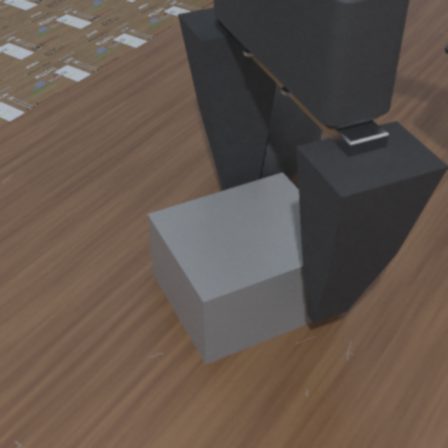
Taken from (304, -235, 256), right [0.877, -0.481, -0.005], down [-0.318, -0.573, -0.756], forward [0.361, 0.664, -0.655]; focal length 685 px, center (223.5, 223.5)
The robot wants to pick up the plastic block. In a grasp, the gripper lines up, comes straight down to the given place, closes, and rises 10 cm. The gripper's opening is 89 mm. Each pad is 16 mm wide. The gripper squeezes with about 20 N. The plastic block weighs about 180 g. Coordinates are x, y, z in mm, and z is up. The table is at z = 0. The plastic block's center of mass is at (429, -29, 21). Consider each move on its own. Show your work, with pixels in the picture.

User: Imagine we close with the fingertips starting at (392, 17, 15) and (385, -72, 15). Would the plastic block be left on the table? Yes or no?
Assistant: Open fingertips: (141, 241) and (207, 368)
Their height above the table: 15 mm
Way in: clear.
The fingers overlap it by 27 mm from their tips.
Width at the pads: 63 mm
Once gripped, the pads press on it head-on.
Weight: about 180 g
Center of mass: (246, 262), 37 mm horizontally from the middle of where it's gripped
The pads can hold that.
Answer: No

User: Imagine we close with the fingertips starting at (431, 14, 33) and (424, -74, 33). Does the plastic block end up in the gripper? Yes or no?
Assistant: Open fingertips: (208, 194) and (289, 311)
Their height above the table: 33 mm
Way in: clear.
The fingers overlap it by 9 mm from their tips.
Width at the pads: 64 mm
Once gripped, the pads press on it head-on.
Weight: about 180 g
Center of mass: (246, 262), 2 mm horizontally from the middle of where it's gripped
The pads can hold that.
Answer: Yes
